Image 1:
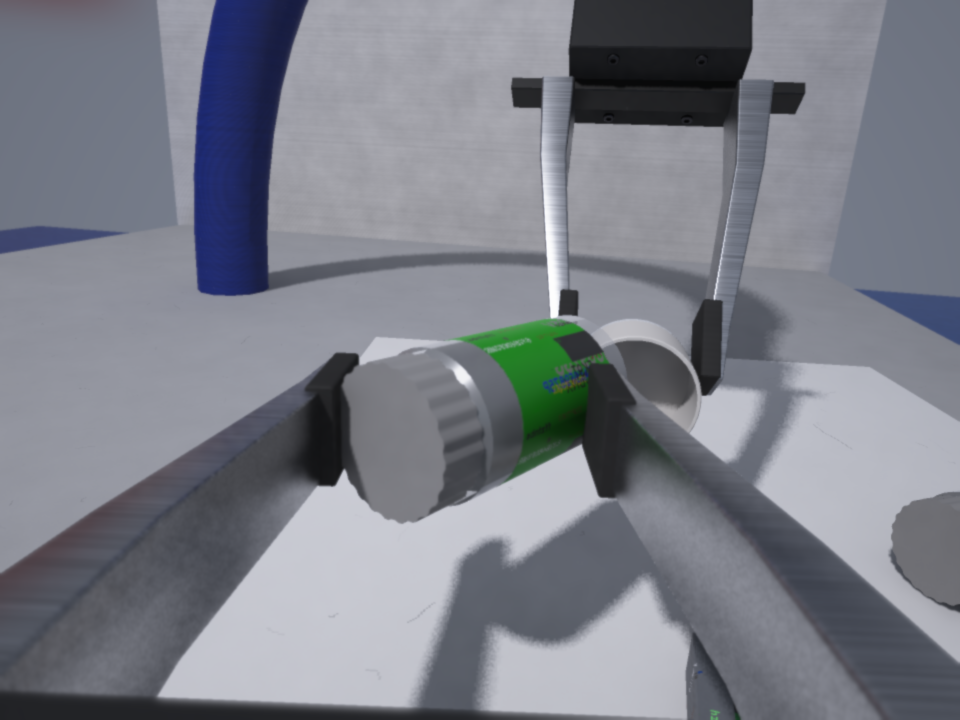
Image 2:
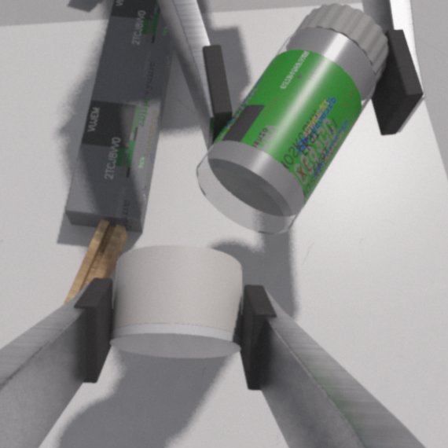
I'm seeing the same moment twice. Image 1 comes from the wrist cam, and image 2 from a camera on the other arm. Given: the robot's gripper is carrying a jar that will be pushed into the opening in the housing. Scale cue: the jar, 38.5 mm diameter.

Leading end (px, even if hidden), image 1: (574, 376)
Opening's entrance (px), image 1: (633, 399)
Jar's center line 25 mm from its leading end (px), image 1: (525, 393)
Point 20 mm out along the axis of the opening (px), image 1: (635, 420)
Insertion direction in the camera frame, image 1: [0.18, -0.26, 0.95]
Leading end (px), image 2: (240, 202)
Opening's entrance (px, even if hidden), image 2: (179, 267)
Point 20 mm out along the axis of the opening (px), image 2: (182, 215)
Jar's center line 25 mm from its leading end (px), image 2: (276, 148)
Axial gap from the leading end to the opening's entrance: 20 mm
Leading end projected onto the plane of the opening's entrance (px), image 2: (239, 257)
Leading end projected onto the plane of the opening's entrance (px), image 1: (577, 359)

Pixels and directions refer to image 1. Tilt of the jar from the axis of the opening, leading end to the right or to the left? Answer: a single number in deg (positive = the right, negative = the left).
+30

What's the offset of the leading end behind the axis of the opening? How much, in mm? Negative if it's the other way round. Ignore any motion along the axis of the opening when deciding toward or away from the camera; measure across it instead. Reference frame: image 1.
-14

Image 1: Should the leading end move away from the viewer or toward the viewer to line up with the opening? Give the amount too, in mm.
14 mm away

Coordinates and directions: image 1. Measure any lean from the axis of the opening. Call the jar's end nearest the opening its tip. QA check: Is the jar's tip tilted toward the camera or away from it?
The tip is tilted 3° away from the camera.

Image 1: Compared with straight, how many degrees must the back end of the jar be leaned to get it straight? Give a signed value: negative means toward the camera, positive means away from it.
+3°
